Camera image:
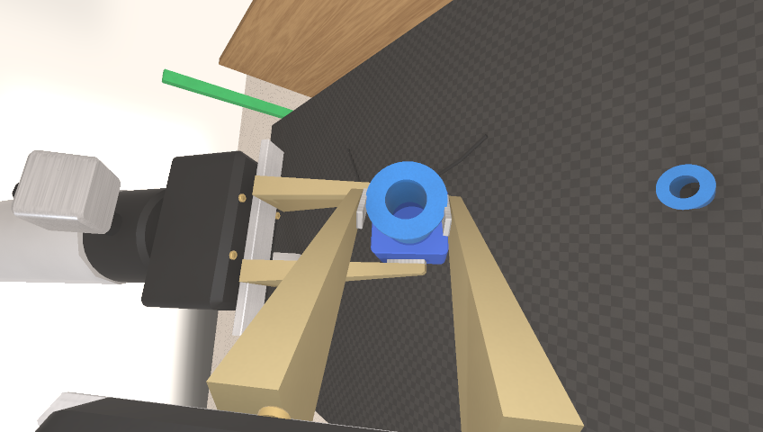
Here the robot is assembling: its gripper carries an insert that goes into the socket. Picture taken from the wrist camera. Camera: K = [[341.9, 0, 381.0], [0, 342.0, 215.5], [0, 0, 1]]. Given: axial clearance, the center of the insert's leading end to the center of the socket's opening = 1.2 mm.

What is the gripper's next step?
It's lined up and straight, so guide it straight in.
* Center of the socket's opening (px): (409, 219)
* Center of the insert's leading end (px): (409, 218)
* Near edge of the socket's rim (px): (414, 244)
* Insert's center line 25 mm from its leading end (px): (406, 202)
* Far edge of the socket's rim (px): (404, 195)
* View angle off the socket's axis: 16°
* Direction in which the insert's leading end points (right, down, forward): [0.13, 0.28, 0.95]
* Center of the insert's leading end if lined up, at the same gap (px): (409, 219)
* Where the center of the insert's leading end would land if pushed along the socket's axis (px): (409, 219)
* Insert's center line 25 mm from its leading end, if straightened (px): (406, 202)
